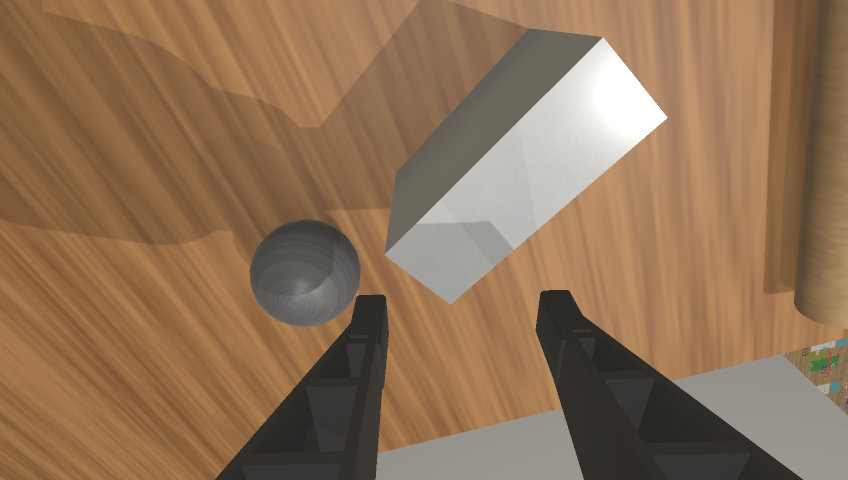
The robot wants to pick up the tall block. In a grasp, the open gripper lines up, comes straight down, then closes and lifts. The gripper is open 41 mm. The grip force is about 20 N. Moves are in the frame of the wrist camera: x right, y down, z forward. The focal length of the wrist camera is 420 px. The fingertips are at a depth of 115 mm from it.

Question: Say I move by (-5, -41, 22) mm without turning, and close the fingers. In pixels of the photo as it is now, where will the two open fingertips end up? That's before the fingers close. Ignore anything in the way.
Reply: (379, 178) and (504, 175)

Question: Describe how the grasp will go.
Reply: A finger hits the tall block on the way in.

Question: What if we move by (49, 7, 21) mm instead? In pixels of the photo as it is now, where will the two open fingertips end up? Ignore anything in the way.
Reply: (543, 325) and (669, 322)

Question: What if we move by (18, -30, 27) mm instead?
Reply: (446, 213) and (567, 210)
